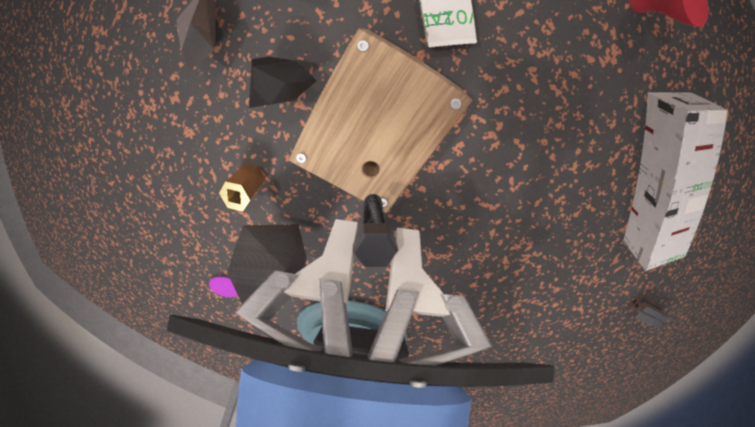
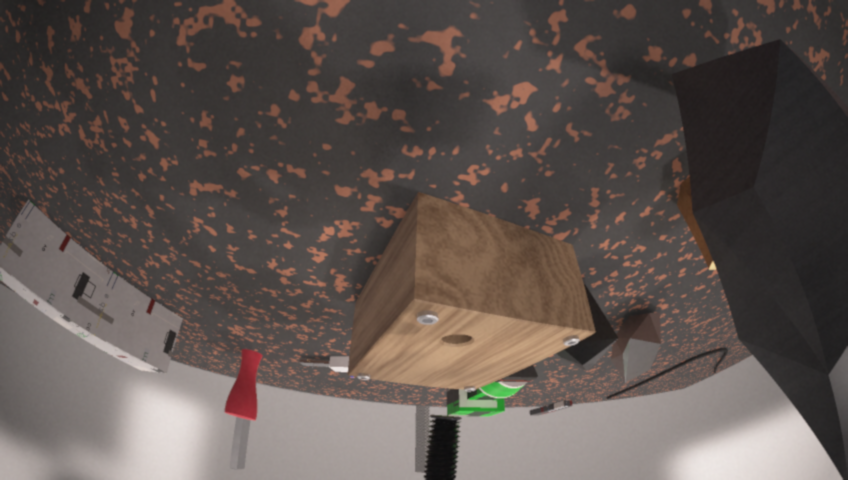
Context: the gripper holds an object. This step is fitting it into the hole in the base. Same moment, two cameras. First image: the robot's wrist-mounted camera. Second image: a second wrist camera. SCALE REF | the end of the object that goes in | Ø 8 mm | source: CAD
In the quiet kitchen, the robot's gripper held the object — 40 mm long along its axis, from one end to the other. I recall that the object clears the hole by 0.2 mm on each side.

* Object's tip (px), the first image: (373, 202)
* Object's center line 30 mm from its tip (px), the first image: (374, 236)
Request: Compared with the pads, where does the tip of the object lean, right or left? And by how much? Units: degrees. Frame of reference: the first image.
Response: Left, 5 degrees
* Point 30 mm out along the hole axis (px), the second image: (459, 450)
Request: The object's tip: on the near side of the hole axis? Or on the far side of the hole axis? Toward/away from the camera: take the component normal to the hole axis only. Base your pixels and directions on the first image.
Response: Far side
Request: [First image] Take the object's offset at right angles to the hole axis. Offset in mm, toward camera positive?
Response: -4.1 mm
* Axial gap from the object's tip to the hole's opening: 21.5 mm
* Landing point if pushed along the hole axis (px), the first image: (377, 178)
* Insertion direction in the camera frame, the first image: [0.06, -0.57, 0.82]
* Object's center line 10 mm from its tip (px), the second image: (442, 455)
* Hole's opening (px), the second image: (456, 340)
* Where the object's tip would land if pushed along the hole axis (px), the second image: (444, 335)
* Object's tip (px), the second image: (445, 415)
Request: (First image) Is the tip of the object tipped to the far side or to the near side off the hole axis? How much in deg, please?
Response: Far side, 10 degrees
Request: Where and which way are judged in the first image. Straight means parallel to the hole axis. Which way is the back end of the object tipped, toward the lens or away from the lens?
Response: Toward the lens
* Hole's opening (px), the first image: (371, 169)
